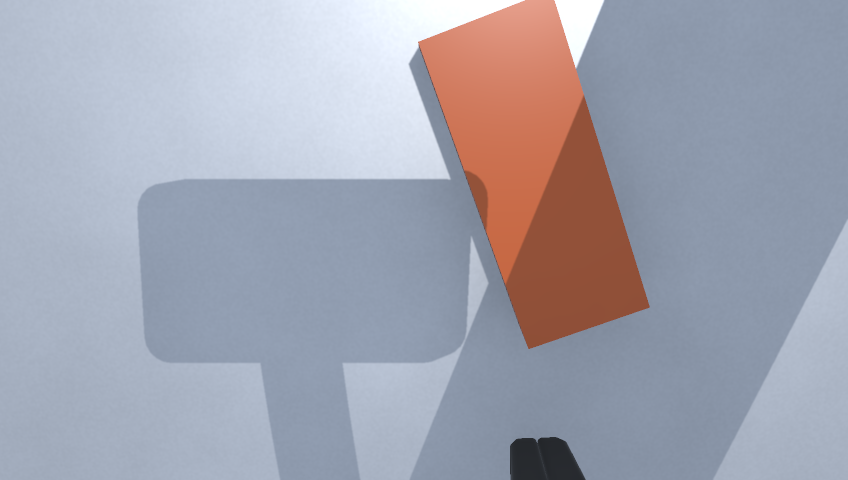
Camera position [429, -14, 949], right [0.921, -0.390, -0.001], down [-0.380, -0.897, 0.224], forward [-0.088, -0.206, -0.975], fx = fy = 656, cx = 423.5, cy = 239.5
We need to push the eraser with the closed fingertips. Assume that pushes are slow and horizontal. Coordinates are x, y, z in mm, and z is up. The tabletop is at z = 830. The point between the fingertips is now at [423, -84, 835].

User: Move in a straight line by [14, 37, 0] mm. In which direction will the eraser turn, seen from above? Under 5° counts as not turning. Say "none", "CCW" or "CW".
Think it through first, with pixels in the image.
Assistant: The push goes from [536, 449] to [533, 247].
In the image, it goes mostly up.
The center of mass is at [533, 175].
The push's line passes through the center of mass.
Pushing up, through the center of mass, slides it with almost no turn.
Answer: none
